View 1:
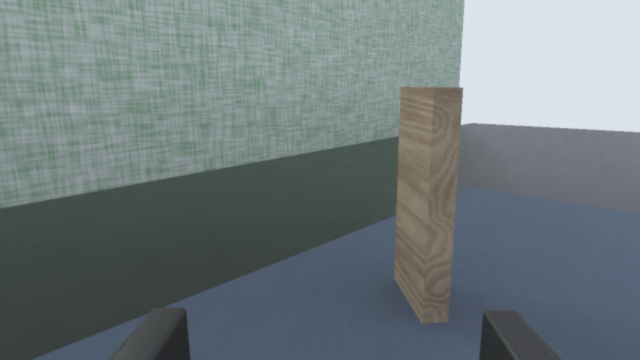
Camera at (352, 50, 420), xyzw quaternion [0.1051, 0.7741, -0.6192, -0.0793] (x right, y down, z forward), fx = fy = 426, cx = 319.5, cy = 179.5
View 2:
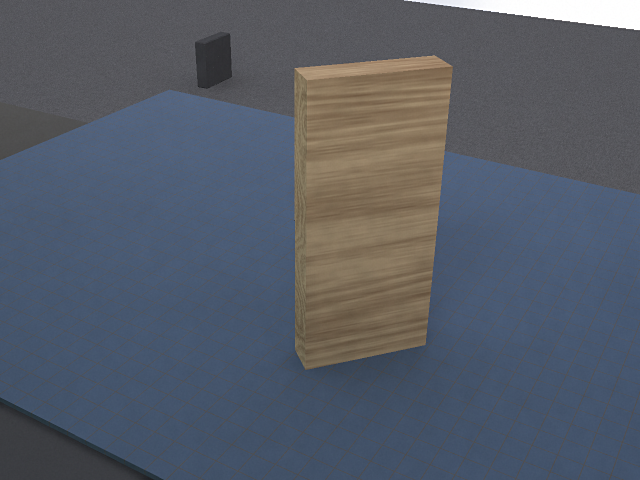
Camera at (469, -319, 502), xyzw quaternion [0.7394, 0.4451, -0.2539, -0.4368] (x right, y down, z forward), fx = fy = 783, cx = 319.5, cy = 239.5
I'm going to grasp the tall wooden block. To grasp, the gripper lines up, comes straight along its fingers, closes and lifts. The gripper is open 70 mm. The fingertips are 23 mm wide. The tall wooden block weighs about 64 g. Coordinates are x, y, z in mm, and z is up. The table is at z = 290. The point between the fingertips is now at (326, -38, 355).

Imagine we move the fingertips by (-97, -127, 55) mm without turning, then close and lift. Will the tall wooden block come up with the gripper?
Yes

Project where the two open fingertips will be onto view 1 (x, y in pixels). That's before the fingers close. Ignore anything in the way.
(370, 100) and (497, 99)

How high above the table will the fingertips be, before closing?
120 mm
